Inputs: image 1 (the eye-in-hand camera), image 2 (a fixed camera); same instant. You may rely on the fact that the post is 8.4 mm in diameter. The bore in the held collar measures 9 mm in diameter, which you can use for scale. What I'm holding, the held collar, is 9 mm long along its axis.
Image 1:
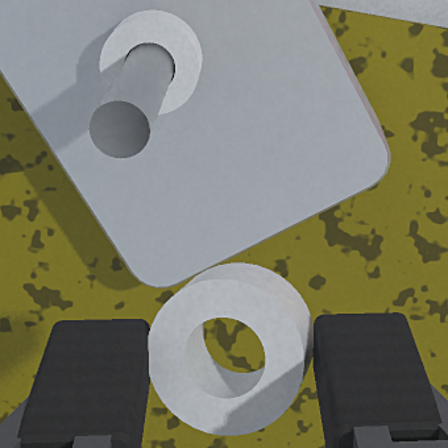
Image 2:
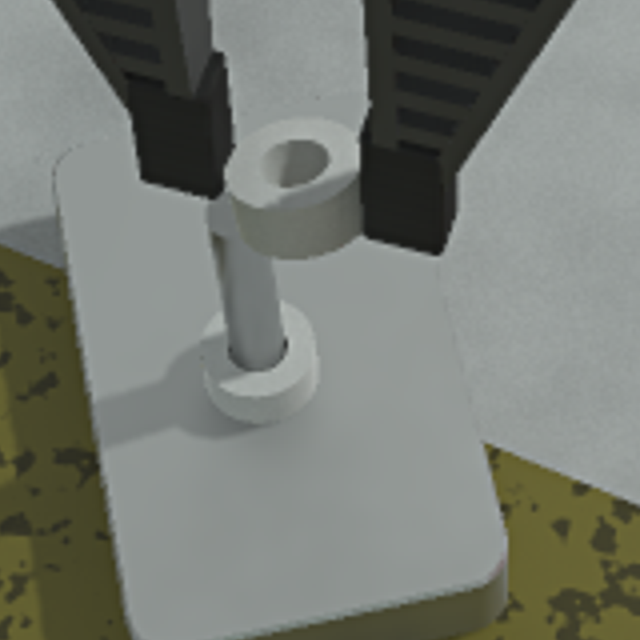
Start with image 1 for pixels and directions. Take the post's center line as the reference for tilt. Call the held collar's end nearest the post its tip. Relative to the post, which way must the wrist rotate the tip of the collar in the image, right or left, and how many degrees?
Left, 13 degrees

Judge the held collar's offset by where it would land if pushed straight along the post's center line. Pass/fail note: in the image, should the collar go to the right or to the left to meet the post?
To the left

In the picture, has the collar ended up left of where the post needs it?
No

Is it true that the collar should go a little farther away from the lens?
No

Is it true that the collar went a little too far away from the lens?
Yes

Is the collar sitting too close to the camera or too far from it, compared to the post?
Too far

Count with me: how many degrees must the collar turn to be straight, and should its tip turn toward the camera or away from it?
10 degrees, toward the camera.

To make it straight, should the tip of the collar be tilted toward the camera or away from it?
The tip should be tilted 10° toward the camera.
